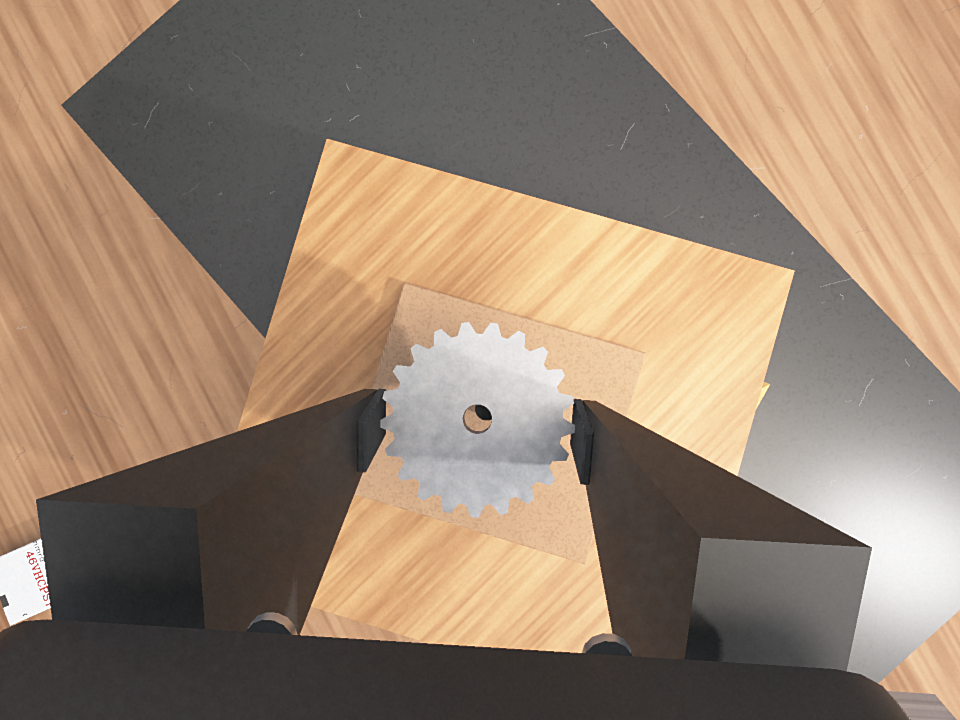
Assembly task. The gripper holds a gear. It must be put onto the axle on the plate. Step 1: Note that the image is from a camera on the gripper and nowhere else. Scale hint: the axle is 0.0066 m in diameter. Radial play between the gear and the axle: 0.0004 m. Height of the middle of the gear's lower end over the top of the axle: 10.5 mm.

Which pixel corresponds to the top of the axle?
(486, 408)

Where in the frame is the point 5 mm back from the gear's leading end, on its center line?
(477, 418)

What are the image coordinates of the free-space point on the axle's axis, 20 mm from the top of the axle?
(485, 411)

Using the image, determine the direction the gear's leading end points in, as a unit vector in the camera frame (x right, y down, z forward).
[0.03, 0.04, 1.00]

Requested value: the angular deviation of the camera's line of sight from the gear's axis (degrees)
3°

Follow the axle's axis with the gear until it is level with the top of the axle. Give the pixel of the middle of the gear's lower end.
(479, 415)

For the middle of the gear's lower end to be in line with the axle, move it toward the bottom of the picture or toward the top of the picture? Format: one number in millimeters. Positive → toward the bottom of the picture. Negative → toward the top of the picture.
-1.9

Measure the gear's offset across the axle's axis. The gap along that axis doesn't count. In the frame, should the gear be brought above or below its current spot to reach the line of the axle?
Above

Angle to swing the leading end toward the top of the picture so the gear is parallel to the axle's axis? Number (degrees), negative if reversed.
0

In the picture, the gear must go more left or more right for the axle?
More right

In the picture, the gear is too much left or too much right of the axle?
Too much left

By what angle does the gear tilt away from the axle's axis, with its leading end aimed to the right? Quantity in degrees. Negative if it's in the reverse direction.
0

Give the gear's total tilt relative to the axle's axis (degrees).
0°
